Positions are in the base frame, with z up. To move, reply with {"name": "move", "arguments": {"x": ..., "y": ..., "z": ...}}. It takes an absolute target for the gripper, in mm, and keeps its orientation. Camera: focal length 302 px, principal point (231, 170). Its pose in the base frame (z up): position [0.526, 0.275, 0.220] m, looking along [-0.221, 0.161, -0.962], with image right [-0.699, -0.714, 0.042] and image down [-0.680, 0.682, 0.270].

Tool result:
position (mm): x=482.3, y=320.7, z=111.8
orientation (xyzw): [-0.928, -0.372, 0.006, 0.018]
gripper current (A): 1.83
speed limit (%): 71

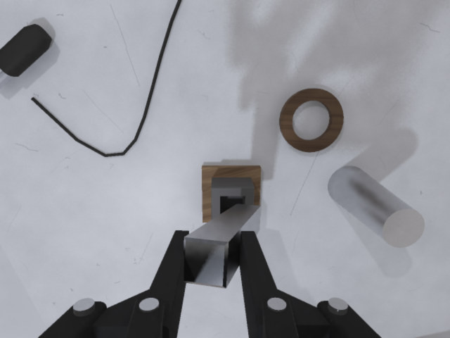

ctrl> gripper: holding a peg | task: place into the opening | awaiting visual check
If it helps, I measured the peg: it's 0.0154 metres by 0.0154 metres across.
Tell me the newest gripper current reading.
1.83 A
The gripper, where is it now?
x=482.3, y=320.7, z=111.8
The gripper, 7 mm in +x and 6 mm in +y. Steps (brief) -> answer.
Now at x=482.3, y=320.7, z=111.8
Move by x=7.0, y=6.0, z=0.0
x: 482.3 + 7.0 = 489.3
y: 320.7 + 6.0 = 326.7
z: 111.8 + 0.0 = 111.8
Final answer: {"name": "move", "arguments": {"x": 489.3, "y": 326.7, "z": 111.8}}
